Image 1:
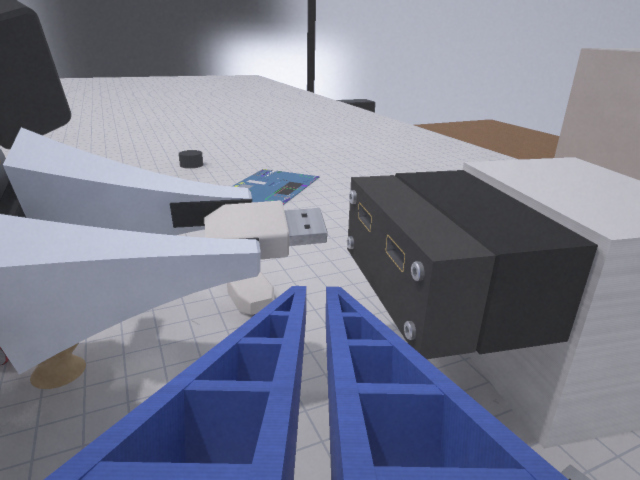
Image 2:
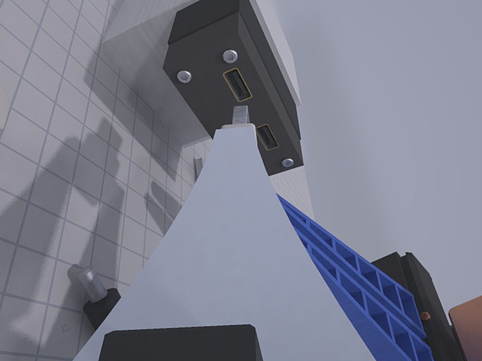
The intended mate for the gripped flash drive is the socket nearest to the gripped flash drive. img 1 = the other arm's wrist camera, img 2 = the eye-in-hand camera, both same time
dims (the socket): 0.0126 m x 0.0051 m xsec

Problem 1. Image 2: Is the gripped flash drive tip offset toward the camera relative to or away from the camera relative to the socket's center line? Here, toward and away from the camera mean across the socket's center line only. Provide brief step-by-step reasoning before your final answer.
Image 2: tip at [242, 120], socket at [237, 85]
Image 1: tip at [323, 224], socket at [364, 216]
Let g be the gap along the axis, d the offset away from image 2's camera, and s the offset to the right in image 2
s ≈ 1.8 mm
In image 2 it looks 11.2 mm out along the axis: 0.54 g + 0.84 d - 0.01 s = 11.2
In image 1 it looks 13.0 mm out along the axis: 0.95 g - 0.2 d - 0.24 s = 13.0
Solving: g = 14.9 mm, d = 3.8 mm
So: Away
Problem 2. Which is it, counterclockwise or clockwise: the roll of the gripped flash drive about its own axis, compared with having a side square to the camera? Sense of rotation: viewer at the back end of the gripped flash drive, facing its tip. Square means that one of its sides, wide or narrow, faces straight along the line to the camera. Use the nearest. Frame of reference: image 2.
Counterclockwise
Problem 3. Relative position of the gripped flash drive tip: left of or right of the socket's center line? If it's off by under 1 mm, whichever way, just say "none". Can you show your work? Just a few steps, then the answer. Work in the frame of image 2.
Tip at [242, 120], socket at [237, 85]
Gap along the axis ≈ 14.9 mm
Pushed straight in, it lands at [242, 94]
Its miss has a component of 5.2 px right
Scale that way ≈ 2.81 px/mm
Offset = 5.2 / 2.81 = 1.9 mm
So: Right
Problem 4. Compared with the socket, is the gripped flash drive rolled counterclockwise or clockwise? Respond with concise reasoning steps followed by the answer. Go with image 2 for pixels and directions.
Across its tip, its midline runs from [236, 120] to [249, 119]
Matched to the socket, that would run from [236, 122] to [248, 118]
So it's rolled about 19° clockwise
So: Clockwise
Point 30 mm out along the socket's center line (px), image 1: [273, 223]
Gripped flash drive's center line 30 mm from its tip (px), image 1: [226, 233]
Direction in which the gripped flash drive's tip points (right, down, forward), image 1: [0.98, -0.09, 0.18]
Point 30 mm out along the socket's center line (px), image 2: [236, 142]
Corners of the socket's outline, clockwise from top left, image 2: [223, 73], [236, 68], [251, 96], [239, 101]
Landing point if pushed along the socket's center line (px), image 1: [368, 221]
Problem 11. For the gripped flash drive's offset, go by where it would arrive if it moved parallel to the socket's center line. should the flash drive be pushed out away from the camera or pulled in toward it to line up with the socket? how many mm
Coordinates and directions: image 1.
pushed out away from the camera, 3.8 mm
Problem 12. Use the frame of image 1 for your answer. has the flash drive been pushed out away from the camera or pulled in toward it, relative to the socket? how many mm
pulled in toward the camera, 3.8 mm
